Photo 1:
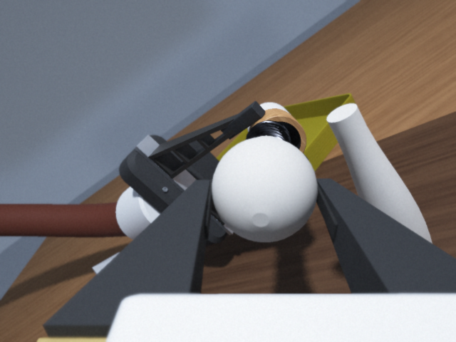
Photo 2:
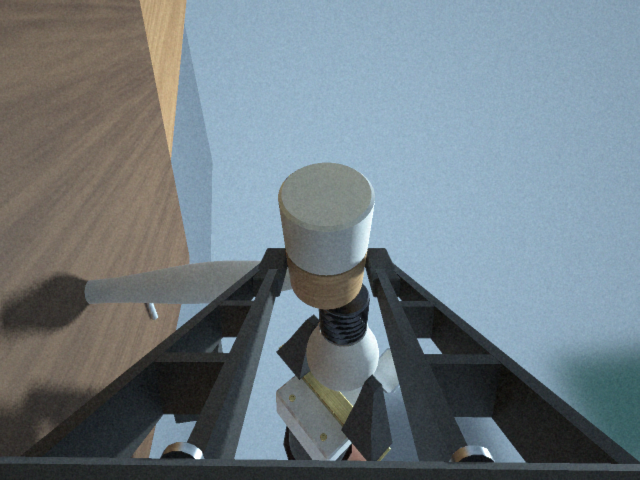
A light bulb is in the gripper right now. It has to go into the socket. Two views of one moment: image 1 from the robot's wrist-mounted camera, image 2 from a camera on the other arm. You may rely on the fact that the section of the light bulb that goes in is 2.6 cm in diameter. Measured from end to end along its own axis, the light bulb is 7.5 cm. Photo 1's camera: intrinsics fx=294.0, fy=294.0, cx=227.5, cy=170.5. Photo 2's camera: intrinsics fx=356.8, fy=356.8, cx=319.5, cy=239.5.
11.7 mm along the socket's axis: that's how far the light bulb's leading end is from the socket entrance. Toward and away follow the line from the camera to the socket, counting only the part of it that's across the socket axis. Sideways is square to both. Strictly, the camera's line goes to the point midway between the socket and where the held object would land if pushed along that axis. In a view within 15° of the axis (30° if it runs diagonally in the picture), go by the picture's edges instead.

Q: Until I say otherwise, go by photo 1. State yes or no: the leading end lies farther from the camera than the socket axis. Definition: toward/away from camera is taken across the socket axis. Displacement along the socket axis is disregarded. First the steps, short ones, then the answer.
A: Photo 1: leading end at (268, 141), socket at (278, 143)
Photo 2: leading end at (344, 294), socket at (326, 277)
Let g be the gap along the axis, d the offset away from photo 1's camera, and s the offset to the right in photo 1
s ≈ -5.0 mm
In photo 1 it looks -3.8 mm out along the axis: 0.31 g + 0.95 d + 0.04 s = -3.8
In photo 2 it looks 8.4 mm out along the axis: 0.53 g + 0.24 d - 0.81 s = 8.4
Solving: g = 11.6 mm, d = -7.6 mm
=> No
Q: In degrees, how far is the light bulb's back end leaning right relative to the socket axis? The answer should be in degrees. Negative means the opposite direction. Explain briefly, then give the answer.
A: Leading end at (268, 141)
50 mm back along its center line: (264, 184)
If it were straight, that would be at (281, 173)
The difference has a component of 20.7 px left
At about 2.41 px/mm, that's 20.7 / 2.41 = 8.6 mm
Its back end leans asin(8.6 / 50) = 10° that way, so its leading end points right
=> -10
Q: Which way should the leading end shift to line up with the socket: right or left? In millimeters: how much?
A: Right, 5.0 mm
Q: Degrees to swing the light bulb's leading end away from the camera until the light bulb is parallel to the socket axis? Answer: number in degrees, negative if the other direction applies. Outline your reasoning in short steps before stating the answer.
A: Leading end at (268, 141)
50 mm back along its center line: (264, 184)
If it were straight, that would be at (281, 173)
The difference has a component of 3.8 px farther from the camera
At about 2.2 px/mm, that's 3.8 / 2.2 = 1.7 mm
Its back end leans asin(1.7 / 50) = 2° that way, so its leading end points closer to the camera
=> +2
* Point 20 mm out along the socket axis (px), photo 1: (283, 153)
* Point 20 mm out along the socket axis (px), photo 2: (326, 297)
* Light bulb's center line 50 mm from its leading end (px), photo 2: (342, 349)
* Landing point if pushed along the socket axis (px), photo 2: (344, 281)
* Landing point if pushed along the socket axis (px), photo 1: (266, 136)
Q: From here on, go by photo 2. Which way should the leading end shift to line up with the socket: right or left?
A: Left
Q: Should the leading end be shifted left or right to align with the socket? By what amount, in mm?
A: Left, 8.8 mm
